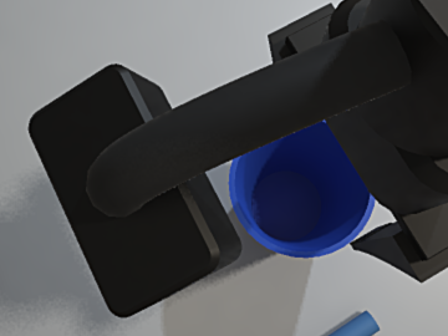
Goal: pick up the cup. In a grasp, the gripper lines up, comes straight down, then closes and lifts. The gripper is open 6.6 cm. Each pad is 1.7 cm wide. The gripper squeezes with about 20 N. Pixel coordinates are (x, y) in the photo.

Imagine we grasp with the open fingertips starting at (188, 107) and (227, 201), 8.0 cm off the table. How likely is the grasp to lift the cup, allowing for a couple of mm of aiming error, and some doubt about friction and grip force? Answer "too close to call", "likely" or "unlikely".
unlikely
